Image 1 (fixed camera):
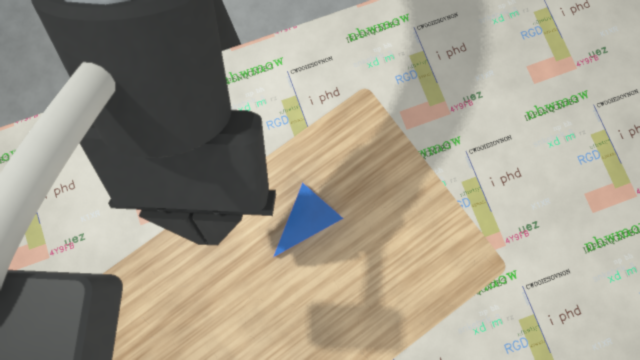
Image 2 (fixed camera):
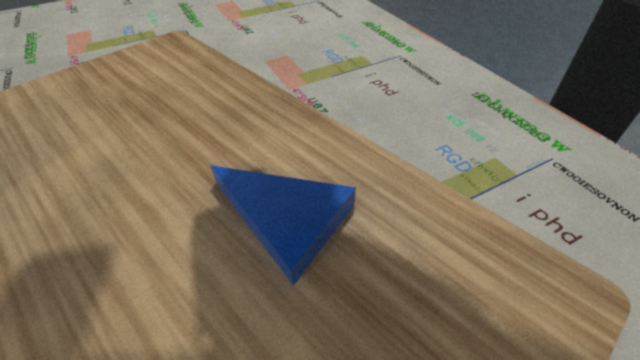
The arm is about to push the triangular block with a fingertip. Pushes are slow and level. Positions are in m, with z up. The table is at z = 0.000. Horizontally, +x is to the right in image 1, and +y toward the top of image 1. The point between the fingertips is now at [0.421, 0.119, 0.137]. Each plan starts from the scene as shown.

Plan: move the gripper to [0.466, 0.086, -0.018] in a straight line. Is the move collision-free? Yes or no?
No

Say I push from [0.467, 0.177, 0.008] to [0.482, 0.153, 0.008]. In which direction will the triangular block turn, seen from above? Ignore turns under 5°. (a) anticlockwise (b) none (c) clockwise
c

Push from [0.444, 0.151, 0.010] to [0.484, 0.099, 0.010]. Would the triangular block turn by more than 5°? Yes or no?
Yes

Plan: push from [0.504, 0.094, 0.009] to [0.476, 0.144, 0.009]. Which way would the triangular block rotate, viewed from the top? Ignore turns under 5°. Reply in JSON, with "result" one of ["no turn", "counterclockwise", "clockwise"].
{"result": "clockwise"}

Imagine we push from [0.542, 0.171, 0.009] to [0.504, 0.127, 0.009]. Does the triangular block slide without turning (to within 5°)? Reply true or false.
false

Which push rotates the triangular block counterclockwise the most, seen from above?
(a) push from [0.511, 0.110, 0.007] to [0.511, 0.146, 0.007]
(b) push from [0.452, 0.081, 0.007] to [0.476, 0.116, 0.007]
(a)
